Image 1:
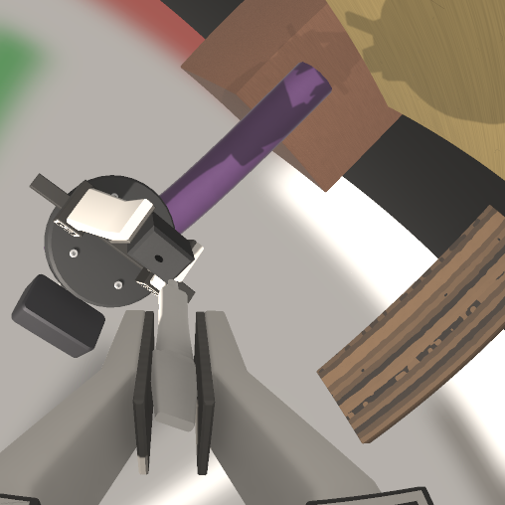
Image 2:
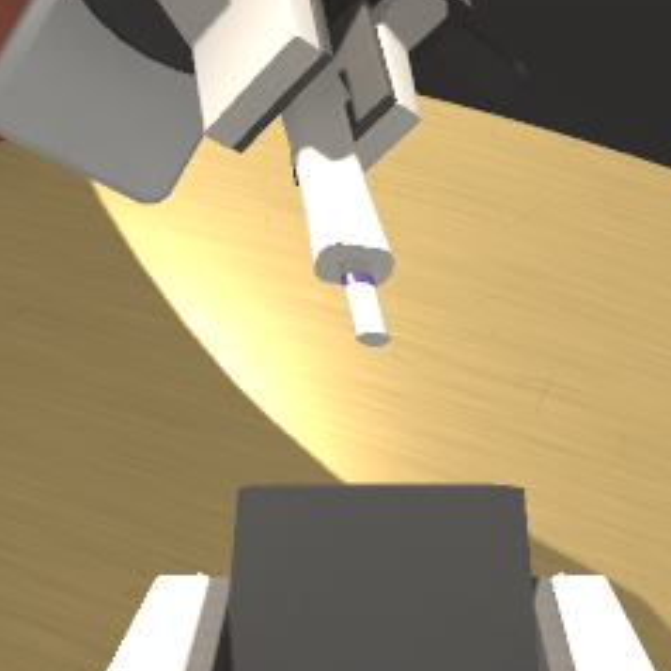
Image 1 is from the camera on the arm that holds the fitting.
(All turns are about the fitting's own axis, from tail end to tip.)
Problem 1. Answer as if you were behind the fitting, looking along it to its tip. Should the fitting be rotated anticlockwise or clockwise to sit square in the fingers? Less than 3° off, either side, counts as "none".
Anticlockwise
